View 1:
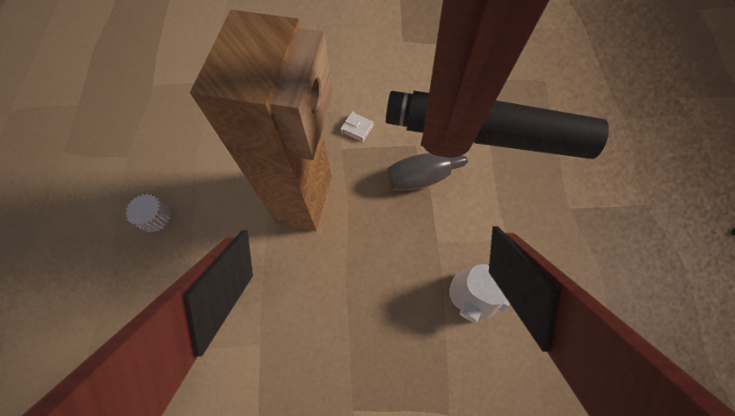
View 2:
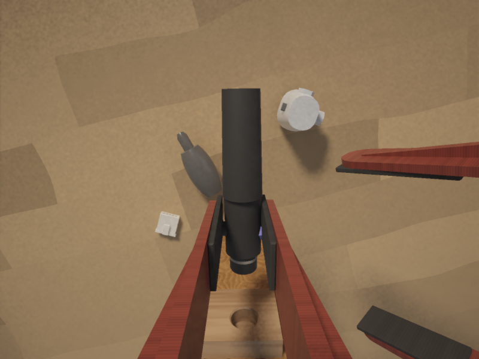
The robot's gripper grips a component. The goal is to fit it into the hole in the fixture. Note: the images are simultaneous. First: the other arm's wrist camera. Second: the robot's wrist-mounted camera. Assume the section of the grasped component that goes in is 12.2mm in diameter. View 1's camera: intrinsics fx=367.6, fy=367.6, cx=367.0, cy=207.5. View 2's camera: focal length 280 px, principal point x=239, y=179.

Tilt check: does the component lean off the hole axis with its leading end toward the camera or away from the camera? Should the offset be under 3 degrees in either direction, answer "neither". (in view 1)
neither

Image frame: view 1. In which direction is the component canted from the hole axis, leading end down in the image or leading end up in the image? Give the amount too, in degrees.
0 degrees
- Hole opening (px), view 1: x=316, y=96
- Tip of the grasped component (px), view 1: x=388, y=107
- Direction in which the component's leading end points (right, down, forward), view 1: [-0.98, -0.18, 0.09]
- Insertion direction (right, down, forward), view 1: [-0.98, -0.18, 0.09]
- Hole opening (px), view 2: x=244, y=317
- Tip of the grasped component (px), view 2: x=243, y=266
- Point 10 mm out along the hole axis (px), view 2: x=244, y=300
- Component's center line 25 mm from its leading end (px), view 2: x=242, y=215
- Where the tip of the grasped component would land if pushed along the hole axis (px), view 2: x=244, y=317
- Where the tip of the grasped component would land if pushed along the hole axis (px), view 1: x=316, y=96
